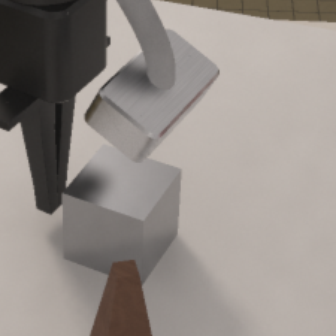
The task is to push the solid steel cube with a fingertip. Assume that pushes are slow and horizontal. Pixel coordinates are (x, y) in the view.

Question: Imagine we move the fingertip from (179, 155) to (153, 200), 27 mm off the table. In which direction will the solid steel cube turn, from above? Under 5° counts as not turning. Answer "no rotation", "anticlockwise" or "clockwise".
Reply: clockwise
